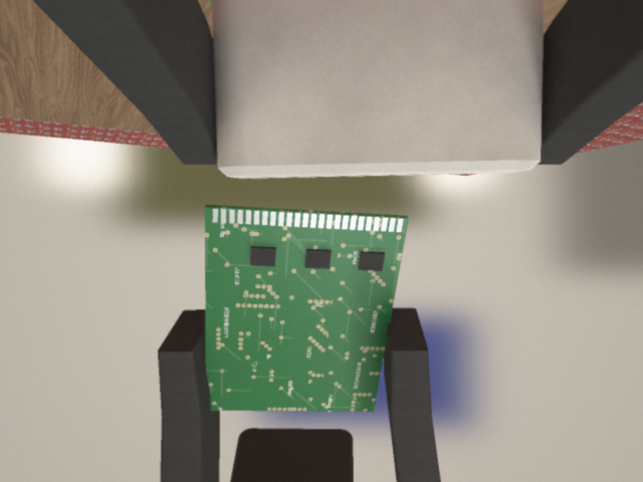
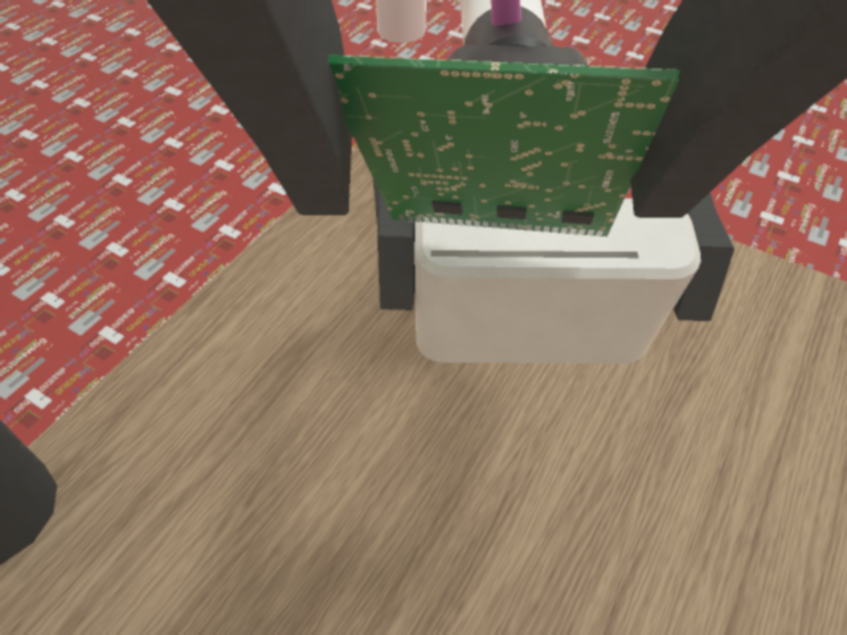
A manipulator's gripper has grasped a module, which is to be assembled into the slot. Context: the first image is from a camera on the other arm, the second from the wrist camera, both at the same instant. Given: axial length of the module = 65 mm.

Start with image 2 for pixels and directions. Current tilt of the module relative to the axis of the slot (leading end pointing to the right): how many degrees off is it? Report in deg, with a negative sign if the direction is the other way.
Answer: 3
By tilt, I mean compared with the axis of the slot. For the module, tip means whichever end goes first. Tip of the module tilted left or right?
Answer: Right
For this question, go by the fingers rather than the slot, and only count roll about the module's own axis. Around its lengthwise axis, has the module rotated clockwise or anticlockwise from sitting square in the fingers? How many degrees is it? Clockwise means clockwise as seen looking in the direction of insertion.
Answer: clockwise, 7°
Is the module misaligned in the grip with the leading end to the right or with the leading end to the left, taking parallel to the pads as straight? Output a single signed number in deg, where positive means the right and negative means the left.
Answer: 7
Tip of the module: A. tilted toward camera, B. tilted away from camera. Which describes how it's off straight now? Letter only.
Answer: B
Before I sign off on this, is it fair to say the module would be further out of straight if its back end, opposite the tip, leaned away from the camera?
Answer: No
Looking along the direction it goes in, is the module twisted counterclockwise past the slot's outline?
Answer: No.
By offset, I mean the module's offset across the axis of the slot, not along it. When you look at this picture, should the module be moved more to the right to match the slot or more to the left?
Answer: right
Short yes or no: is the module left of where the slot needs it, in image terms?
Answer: Yes
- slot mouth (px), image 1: (348, 175)
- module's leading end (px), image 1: (309, 211)
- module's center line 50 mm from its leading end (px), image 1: (294, 370)
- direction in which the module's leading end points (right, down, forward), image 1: [0.09, -0.90, -0.42]
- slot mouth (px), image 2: (534, 254)
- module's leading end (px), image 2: (497, 225)
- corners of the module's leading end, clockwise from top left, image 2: (396, 214), (605, 230), (604, 237), (395, 220)
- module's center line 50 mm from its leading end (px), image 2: (493, 119)
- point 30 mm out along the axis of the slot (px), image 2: (556, 166)
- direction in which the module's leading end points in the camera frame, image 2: [0.12, 0.21, 0.97]
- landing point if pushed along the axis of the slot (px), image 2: (494, 247)
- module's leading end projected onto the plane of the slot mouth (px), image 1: (308, 176)
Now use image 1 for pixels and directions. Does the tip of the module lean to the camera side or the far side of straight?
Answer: It leans to the camera side, by 20°.
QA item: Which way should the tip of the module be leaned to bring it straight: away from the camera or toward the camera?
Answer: The tip should be leaned 20° away from the camera.
